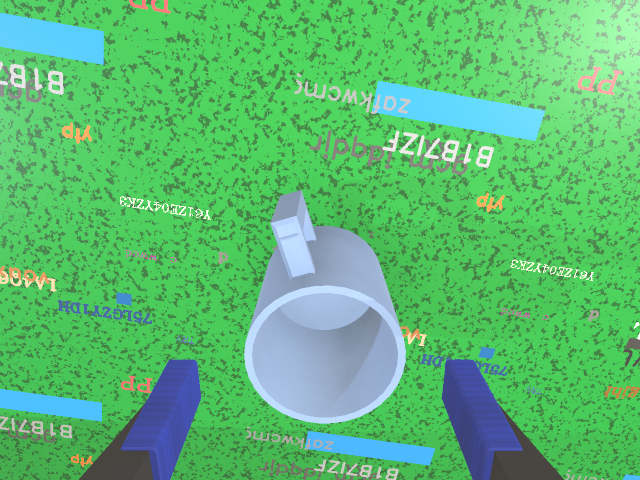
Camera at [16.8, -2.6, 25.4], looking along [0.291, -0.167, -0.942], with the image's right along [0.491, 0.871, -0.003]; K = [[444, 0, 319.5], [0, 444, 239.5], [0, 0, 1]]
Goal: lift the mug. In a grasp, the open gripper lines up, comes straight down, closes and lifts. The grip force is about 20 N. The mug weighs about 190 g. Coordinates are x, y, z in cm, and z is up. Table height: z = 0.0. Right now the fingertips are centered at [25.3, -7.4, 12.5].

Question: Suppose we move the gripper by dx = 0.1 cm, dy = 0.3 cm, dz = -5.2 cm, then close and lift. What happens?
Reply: It's held firmly, and lifts cleanly.
